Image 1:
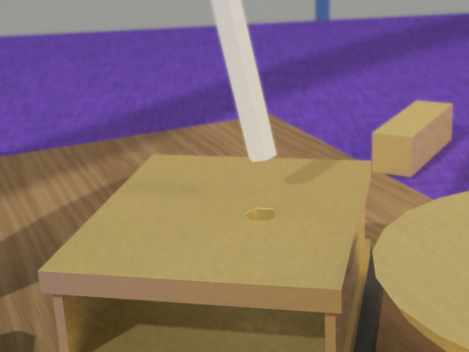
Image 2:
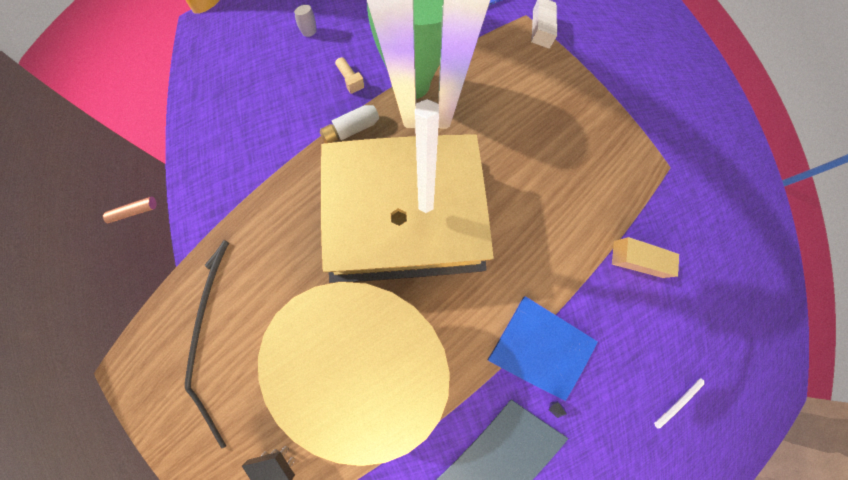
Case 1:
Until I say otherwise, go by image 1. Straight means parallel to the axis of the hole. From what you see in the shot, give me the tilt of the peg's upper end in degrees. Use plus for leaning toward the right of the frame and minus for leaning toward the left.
-10.9°
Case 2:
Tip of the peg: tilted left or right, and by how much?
Right by 10.9°
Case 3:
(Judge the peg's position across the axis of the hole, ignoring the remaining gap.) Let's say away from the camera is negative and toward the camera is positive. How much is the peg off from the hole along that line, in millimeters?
-17 mm
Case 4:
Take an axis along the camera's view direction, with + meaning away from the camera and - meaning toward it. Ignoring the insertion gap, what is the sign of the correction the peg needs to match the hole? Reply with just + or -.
-
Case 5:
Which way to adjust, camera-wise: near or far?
Near.
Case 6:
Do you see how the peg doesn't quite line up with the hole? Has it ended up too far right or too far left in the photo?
It's ended up too far right.
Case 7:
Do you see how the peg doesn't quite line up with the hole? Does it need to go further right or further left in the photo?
It needs to go further left.
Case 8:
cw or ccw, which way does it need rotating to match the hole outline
ccw
